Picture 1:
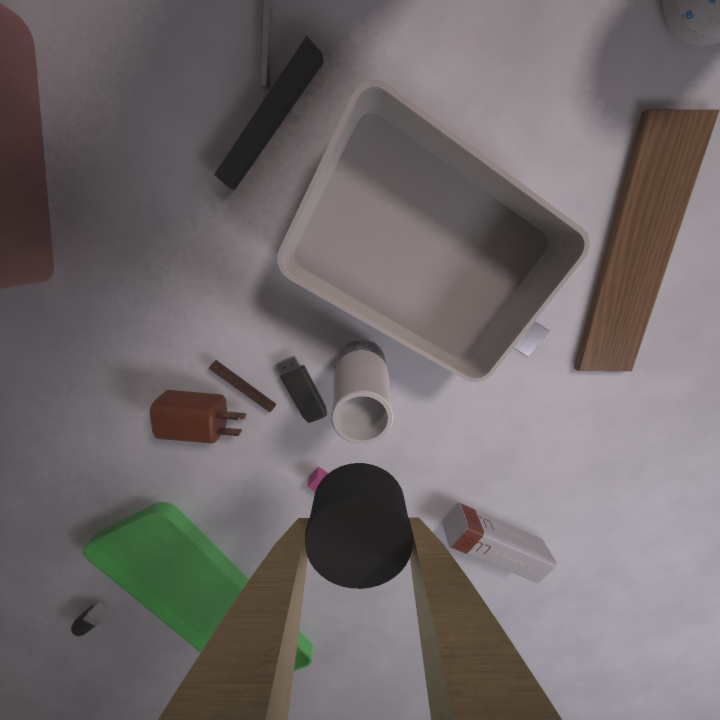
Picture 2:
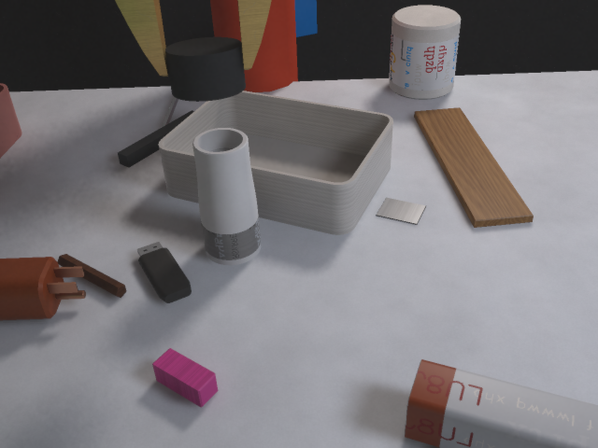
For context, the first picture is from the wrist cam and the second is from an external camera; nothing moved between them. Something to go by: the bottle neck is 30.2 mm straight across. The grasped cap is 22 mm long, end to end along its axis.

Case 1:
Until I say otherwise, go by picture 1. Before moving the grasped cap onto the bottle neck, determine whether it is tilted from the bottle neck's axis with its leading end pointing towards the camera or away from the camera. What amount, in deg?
8° away
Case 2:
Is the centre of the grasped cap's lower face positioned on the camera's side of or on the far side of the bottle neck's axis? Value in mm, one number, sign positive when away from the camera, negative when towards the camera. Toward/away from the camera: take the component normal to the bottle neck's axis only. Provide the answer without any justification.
15.9
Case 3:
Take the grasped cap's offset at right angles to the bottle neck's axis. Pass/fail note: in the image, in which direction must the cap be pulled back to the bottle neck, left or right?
Right
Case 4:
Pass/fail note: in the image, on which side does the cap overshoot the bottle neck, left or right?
Left
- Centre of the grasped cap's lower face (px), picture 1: (359, 503)
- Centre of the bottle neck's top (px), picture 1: (362, 419)
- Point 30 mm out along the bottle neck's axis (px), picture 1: (363, 458)
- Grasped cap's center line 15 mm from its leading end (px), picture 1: (358, 530)
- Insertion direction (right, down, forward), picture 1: [-0.01, -0.37, 0.93]
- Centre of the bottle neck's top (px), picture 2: (220, 140)
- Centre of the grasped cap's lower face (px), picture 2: (209, 89)
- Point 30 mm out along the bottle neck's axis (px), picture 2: (214, 89)
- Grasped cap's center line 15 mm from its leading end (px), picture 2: (205, 59)
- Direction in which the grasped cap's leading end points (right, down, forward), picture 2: [0.06, 0.88, 0.48]
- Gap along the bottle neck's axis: 37.4 mm
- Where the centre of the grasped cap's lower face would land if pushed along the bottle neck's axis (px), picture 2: (217, 155)
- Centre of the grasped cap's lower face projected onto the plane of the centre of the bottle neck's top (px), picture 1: (358, 446)
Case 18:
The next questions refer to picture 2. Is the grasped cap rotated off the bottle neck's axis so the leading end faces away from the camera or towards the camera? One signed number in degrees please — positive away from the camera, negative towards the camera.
-8
